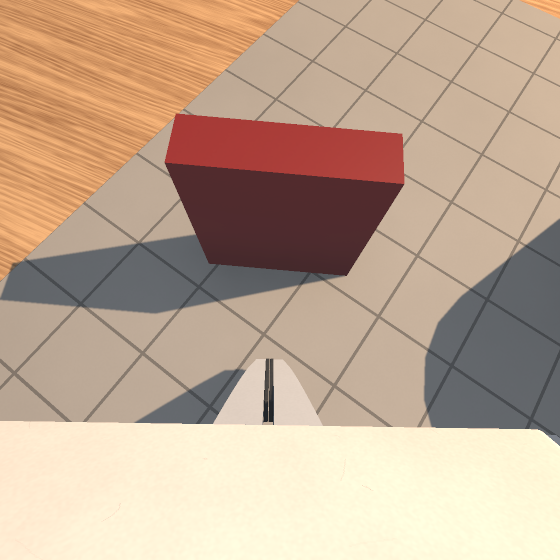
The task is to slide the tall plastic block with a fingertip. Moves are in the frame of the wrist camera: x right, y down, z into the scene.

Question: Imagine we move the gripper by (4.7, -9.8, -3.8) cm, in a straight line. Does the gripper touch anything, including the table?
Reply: Yes
